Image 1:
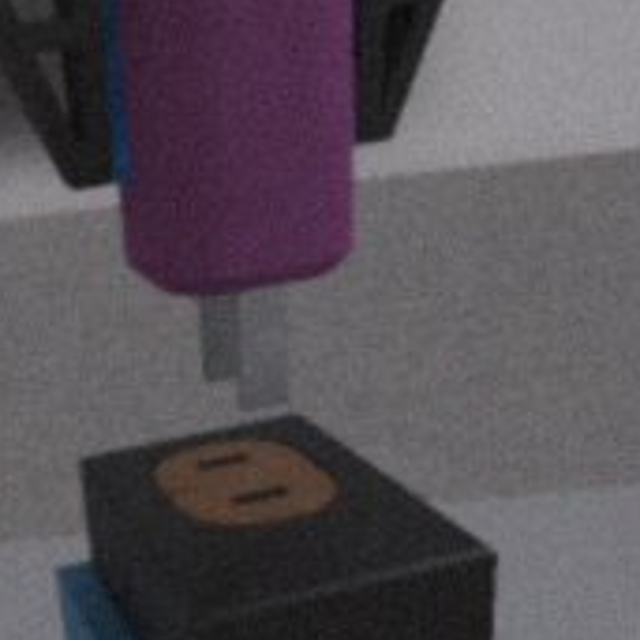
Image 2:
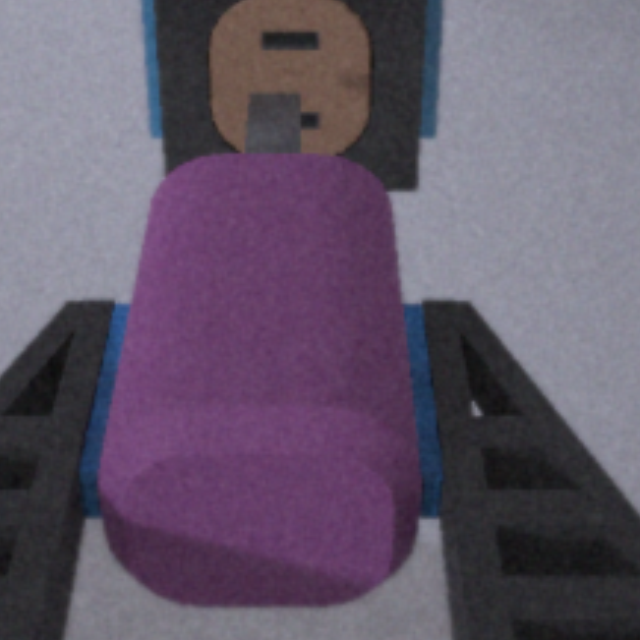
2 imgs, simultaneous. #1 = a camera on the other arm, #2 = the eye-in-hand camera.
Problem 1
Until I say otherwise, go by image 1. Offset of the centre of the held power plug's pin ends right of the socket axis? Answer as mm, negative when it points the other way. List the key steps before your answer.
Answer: Leading end at (244, 391), socket at (240, 477)
Gap along the axis ≈ 11.6 mm
Pushed straight in, it lands at (248, 472)
Its miss has a component of 8.7 px right
Scale that way ≈ 7.52 px/mm
Offset = 8.7 / 7.52 = 1.2 mm
=> 1.2
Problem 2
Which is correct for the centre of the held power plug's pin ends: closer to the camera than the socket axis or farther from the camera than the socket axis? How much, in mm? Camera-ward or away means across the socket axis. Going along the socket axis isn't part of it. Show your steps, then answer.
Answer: Image 1: leading end at (244, 391), socket at (240, 477)
Image 2: leading end at (276, 140), socket at (290, 81)
Let g be the gap along the axis, d the offset away from image 1's camera, and s the offset to the right in image 1
s ≈ 1.2 mm
In image 1 it looks 11.2 mm out along the axis: 0.91 g + 0.41 d = 11.2
In image 2 it looks 7.2 mm out along the axis: 0.55 g + 0.79 d - 0.29 s = 7.2
Solving: g = 11.7 mm, d = 1.4 mm
=> 1.4 mm farther
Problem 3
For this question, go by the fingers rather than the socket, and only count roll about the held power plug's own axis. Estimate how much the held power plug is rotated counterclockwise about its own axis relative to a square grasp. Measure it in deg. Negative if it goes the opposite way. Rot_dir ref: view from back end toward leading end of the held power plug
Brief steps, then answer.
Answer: Across its leading end, its midline runs from (222, 396) to (267, 387)
Square in the fingers, that would run from (222, 396) to (267, 387)
So it's rolled about 0°
=> 0
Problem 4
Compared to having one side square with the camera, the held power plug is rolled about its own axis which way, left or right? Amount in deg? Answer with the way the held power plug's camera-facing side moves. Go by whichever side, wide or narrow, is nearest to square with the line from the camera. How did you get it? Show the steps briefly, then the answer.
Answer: Across its leading end, its midline runs from (222, 396) to (267, 387)
Square to the camera, that would run from (220, 393) to (269, 390)
So it's rolled about 22° right
=> 22° right
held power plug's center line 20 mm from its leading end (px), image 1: (236, 238)
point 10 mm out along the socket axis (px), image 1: (236, 408)
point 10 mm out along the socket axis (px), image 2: (289, 125)
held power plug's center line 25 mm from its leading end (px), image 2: (269, 284)
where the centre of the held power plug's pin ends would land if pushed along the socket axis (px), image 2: (278, 88)
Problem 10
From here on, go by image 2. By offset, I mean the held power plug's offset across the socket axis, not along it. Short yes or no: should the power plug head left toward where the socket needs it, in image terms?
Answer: No
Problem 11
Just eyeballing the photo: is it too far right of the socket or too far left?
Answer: It's too far left.
